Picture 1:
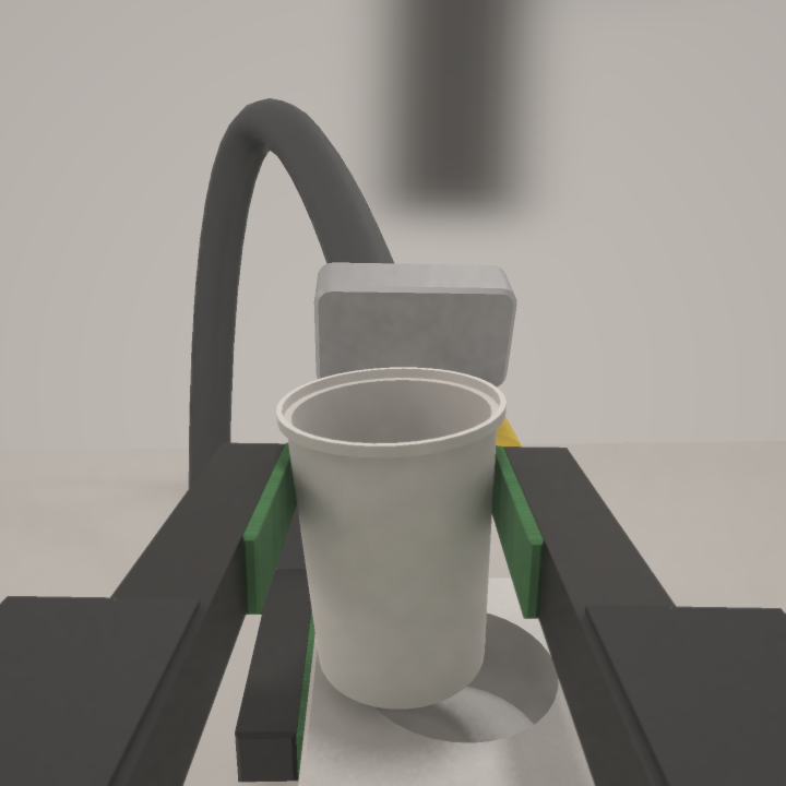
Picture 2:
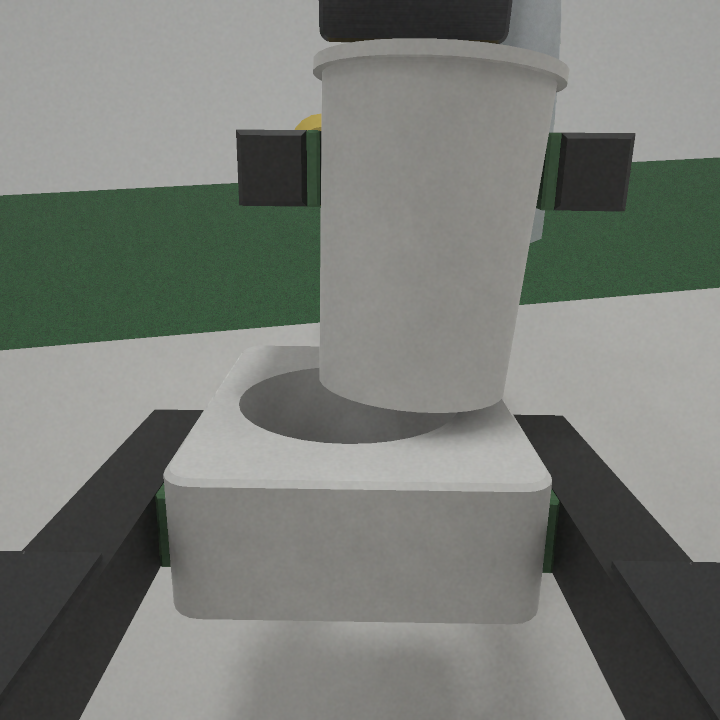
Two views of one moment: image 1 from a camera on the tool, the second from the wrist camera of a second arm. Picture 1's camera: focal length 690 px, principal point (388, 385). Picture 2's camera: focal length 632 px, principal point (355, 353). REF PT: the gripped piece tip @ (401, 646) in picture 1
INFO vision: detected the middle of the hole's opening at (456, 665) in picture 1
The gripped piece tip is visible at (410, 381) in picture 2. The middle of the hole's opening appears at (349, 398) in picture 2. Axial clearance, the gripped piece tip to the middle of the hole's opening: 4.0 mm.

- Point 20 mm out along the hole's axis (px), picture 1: (460, 580)
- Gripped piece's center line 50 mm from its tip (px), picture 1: (391, 421)
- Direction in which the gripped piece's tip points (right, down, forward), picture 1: [0.04, 0.95, 0.31]
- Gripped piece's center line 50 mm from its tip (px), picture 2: (436, 95)
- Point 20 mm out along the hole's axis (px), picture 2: (350, 295)
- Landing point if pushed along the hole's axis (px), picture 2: (409, 401)
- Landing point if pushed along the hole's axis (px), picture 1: (401, 663)
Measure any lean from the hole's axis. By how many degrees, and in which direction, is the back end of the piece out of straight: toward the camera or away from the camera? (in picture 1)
2.3°, toward the camera
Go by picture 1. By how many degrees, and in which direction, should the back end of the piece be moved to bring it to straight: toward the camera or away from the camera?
2.3°, away from the camera
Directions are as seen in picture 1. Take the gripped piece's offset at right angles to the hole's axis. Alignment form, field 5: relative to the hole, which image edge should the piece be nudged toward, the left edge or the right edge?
Right edge
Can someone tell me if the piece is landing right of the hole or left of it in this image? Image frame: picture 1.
It's landing left of it.
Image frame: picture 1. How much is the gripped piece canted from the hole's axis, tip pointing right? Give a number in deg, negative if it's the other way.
2.8
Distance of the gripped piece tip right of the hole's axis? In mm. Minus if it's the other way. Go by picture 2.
11.5
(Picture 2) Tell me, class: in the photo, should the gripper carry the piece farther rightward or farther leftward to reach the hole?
It should carry it farther leftward.
